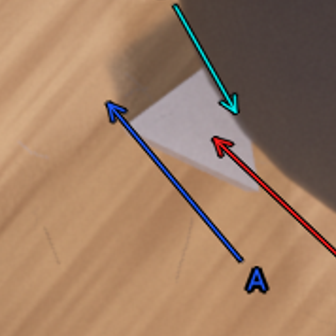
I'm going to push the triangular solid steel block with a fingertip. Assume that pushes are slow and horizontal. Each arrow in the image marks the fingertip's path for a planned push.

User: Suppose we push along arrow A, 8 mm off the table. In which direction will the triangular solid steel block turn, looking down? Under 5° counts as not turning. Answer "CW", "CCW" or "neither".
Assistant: CW
